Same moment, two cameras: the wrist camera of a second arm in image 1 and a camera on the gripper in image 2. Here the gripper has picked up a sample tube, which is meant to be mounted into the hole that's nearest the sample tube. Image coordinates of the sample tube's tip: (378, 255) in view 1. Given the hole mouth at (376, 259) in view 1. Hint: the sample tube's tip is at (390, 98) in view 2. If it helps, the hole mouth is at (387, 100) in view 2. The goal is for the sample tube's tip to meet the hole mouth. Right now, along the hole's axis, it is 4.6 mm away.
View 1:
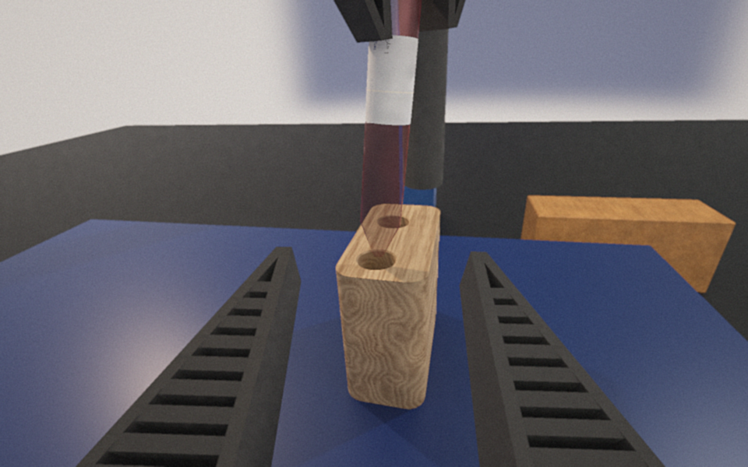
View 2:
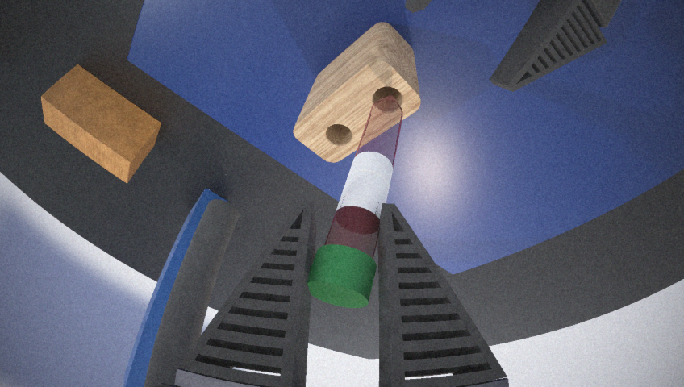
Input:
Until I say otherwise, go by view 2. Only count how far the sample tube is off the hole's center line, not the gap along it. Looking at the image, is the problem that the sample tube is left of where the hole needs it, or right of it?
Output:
It's right of it.

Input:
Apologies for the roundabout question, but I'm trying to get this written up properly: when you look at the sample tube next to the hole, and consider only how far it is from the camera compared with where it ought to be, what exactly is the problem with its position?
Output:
It's too close to the camera

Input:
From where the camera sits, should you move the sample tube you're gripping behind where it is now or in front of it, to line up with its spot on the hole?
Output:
Behind

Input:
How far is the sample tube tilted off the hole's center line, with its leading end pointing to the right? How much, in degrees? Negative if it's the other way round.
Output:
7
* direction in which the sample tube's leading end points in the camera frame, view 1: [-0.06, 0.92, 0.39]
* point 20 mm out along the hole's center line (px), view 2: (386, 119)
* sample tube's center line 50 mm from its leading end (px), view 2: (375, 154)
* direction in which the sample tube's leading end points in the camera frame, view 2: [0.26, -0.74, 0.62]
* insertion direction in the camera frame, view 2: [0.14, -0.76, 0.64]
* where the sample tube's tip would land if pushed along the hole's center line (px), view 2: (390, 94)
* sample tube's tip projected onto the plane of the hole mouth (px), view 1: (378, 264)

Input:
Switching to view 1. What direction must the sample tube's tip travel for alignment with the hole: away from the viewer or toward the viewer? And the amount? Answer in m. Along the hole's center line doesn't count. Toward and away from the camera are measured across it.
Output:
away, 0.0044 m
